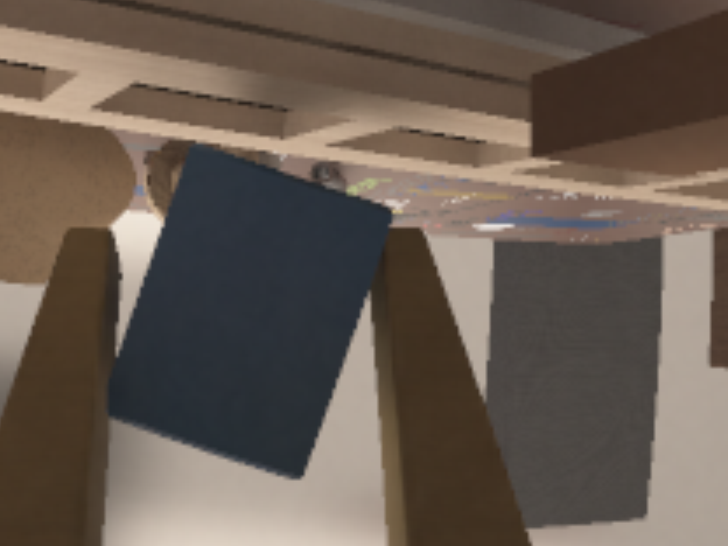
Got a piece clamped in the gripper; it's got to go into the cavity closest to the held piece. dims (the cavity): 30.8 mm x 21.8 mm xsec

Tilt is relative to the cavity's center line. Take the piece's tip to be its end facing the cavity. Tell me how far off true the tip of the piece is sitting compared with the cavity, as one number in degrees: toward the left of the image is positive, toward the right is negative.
-15°
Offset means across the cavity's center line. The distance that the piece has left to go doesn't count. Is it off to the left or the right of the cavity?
right
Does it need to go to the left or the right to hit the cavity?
left
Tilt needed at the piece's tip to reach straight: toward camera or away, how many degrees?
Away, 3°
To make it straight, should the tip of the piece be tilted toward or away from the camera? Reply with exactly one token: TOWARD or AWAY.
AWAY
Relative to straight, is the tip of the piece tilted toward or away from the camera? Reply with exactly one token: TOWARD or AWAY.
TOWARD
